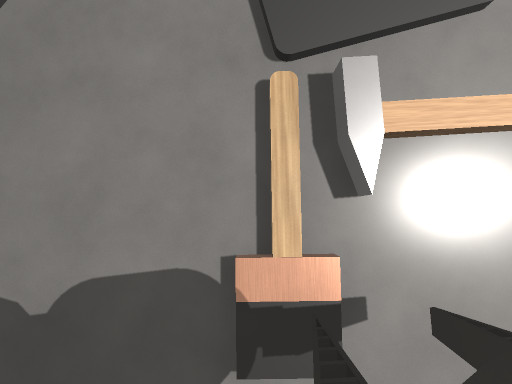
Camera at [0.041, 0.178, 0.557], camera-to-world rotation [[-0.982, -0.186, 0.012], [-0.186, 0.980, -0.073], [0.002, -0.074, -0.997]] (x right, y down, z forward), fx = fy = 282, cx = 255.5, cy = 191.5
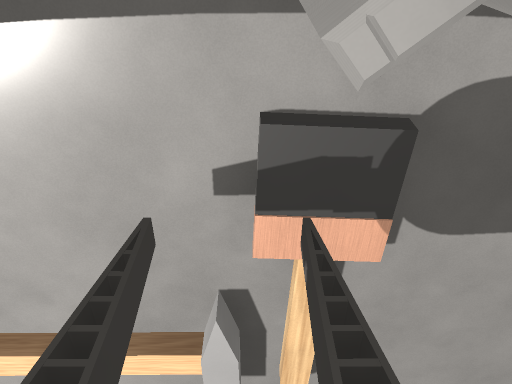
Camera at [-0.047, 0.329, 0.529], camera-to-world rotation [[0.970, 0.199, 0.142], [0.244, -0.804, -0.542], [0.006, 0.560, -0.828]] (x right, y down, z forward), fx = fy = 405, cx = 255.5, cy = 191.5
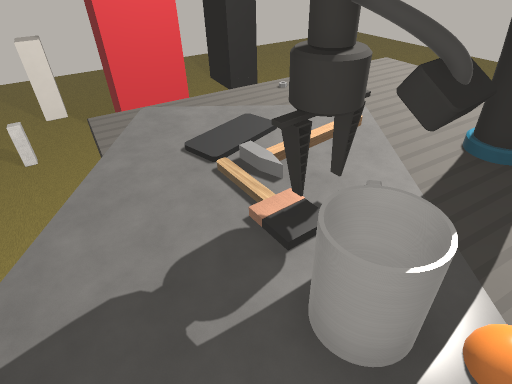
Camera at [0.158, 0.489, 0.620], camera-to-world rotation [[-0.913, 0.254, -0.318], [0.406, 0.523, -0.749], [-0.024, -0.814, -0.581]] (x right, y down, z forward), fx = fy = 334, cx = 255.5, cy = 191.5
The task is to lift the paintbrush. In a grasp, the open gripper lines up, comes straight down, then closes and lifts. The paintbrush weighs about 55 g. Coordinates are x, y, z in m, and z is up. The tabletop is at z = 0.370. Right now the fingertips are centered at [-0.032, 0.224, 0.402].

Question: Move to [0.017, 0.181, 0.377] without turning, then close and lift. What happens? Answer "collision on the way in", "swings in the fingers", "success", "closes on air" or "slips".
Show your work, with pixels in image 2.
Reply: Open fingertips: [247, 279] and [360, 279]
Their height above the table: 0.007 m
Way in: clear.
The fingers overlap it by 0.005 m from their tips.
Width at the pads: 0.018 m
Once gripped, the pads press on it head-on.
Weight: about 55 g
Center of mass: [315, 247], 0.022 m horizontally from the middle of where it's gripped
The pads can hold that.
Answer: success

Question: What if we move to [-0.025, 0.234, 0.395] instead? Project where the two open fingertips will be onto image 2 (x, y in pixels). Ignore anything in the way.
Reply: [176, 204] and [322, 205]

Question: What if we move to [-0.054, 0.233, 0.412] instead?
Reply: [88, 218] and [252, 218]

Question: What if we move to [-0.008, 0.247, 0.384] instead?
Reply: [224, 172] and [366, 173]
